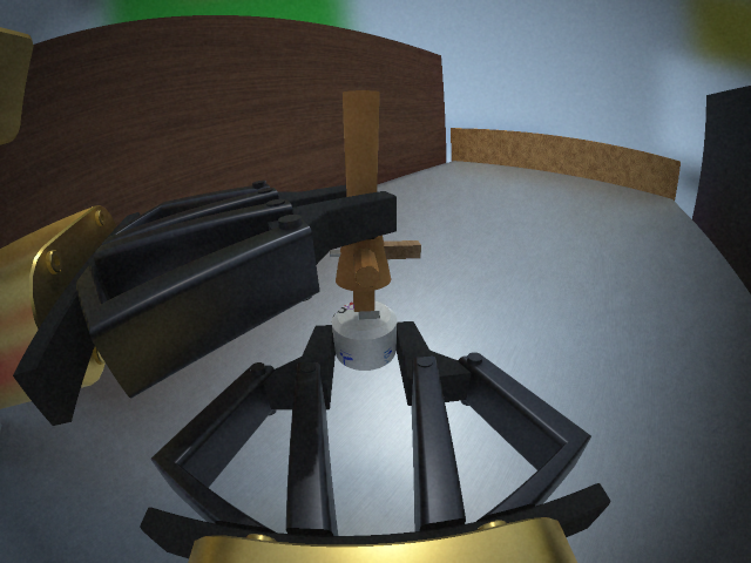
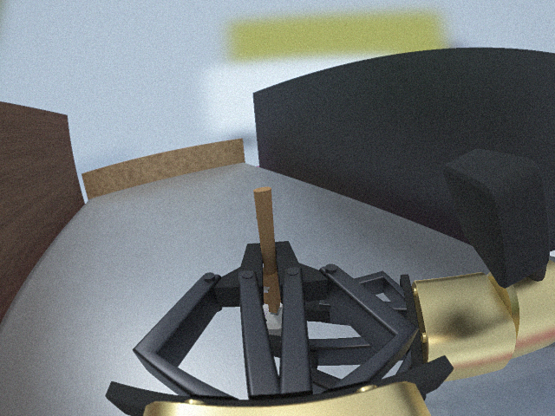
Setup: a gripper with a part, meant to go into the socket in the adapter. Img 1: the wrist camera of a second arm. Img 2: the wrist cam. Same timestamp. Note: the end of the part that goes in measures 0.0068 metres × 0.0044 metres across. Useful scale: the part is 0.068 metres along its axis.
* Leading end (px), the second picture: (274, 308)
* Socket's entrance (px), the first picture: (369, 314)
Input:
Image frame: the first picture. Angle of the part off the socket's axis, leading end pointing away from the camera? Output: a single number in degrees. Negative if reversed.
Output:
-1
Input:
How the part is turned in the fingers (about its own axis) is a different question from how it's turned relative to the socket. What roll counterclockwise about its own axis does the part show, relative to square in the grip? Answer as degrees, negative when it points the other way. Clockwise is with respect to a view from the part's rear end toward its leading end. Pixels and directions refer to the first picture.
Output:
-22
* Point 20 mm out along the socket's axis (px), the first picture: (367, 261)
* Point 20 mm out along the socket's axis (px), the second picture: (273, 283)
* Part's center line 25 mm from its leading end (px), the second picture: (270, 272)
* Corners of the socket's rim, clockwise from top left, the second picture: (274, 305), (282, 307), (277, 315), (269, 313)
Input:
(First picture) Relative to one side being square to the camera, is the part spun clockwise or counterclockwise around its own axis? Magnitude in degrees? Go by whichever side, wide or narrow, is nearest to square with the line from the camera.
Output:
Counterclockwise, 3°
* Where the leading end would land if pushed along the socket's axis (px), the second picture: (275, 312)
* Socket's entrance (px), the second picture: (276, 310)
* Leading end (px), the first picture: (363, 308)
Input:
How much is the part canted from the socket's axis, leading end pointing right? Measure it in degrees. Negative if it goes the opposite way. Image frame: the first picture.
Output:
-1
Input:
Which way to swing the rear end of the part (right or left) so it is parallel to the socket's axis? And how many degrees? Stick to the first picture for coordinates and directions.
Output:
Left, 1°
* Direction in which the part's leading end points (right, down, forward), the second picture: [0.08, 0.96, 0.28]
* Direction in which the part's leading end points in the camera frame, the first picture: [0.00, 0.89, 0.46]
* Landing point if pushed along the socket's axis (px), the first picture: (364, 315)
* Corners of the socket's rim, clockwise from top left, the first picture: (358, 311), (379, 310), (380, 318), (358, 319)
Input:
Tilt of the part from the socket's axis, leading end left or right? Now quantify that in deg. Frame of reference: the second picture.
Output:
Right, 1°
